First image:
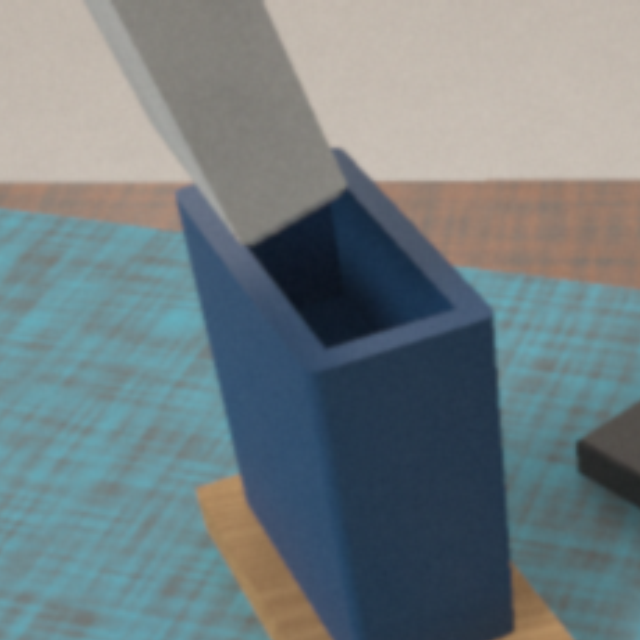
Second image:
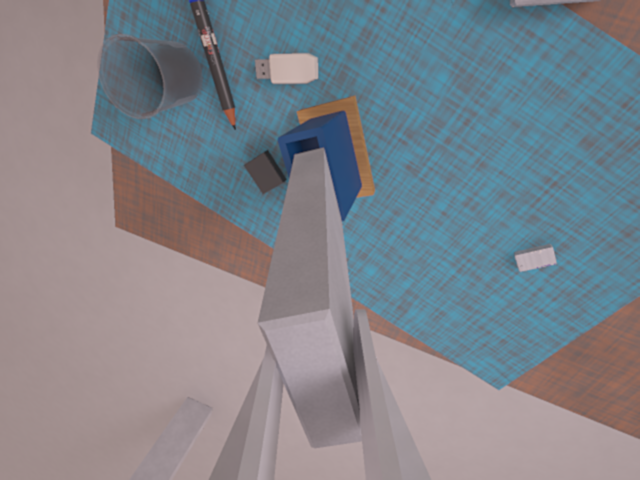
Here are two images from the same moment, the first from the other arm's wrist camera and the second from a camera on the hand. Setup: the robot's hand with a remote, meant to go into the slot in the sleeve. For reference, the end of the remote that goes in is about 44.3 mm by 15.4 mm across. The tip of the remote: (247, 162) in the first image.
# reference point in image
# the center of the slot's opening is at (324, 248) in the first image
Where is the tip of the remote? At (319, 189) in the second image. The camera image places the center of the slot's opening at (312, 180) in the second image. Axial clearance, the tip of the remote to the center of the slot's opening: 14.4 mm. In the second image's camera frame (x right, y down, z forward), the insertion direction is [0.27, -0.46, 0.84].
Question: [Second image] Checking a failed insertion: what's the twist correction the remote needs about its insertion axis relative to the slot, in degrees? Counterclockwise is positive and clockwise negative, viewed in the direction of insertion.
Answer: 2°
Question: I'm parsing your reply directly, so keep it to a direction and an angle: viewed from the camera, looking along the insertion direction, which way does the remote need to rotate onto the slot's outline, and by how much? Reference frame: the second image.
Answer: counterclockwise 2°
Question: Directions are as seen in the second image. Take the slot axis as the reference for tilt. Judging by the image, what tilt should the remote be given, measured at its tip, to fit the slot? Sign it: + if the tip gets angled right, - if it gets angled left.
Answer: 16°
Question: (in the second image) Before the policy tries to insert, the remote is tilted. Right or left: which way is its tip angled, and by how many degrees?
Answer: Left, 16 degrees
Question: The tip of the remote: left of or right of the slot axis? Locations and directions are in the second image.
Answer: right
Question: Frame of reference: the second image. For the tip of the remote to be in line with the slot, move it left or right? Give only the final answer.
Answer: left
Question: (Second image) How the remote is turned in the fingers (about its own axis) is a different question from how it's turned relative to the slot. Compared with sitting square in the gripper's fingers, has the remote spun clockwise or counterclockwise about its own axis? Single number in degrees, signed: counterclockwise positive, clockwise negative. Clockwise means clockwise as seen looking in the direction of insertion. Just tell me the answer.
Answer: 14
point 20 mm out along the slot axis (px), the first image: (303, 112)
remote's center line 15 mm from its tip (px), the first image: (194, 58)
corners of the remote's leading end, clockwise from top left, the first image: (166, 132), (242, 89), (338, 195), (252, 245)
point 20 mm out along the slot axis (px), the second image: (301, 192)
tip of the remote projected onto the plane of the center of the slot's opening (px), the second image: (326, 181)
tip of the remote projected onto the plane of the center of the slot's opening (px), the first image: (265, 258)
